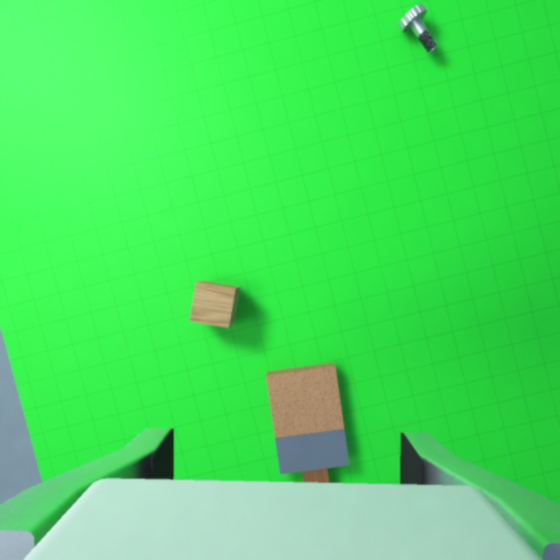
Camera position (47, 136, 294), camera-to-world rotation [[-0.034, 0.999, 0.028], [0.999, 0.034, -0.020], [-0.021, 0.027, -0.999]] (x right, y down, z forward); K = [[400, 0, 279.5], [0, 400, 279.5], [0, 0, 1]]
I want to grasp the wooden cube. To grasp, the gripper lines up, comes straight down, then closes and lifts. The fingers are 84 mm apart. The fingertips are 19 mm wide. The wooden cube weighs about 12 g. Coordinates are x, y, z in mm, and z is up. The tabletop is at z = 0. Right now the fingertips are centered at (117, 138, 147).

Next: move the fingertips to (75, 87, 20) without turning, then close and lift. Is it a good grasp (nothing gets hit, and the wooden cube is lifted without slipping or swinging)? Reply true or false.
true

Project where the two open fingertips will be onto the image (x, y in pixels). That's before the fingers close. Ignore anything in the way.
(154, 305) and (275, 307)

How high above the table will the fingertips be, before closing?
20 mm

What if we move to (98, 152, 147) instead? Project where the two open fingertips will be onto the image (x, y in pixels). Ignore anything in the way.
(211, 406) and (439, 410)

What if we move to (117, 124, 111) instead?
(165, 416) and (346, 419)

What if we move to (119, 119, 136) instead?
(135, 446) and (345, 450)

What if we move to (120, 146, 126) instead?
(205, 439) and (404, 443)
